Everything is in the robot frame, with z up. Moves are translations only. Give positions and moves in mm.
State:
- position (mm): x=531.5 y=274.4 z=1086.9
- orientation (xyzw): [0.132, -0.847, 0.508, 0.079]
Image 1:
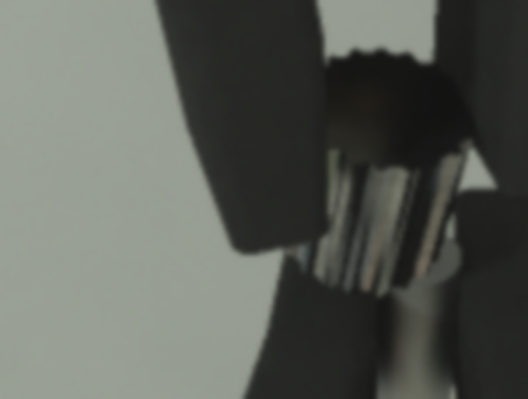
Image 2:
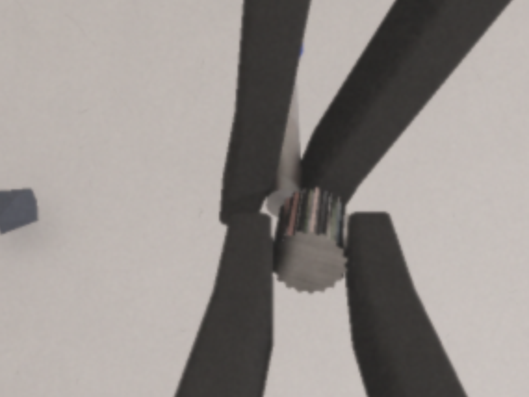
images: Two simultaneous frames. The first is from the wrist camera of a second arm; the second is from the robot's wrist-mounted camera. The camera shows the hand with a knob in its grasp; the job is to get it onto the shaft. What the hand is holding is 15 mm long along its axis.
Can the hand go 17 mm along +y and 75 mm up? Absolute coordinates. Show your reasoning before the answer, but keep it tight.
Now at x=531.5 y=274.4 z=1086.9
Move by x=0.0 y=17.0 z=75.0
x: 531.5 + 0.0 = 531.5
y: 274.4 + 17.0 = 291.4
z: 1086.9 + 75.0 = 1161.9
Final answer: x=531.5 y=291.4 z=1161.9
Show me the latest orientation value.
[0.132, -0.847, 0.508, 0.079]
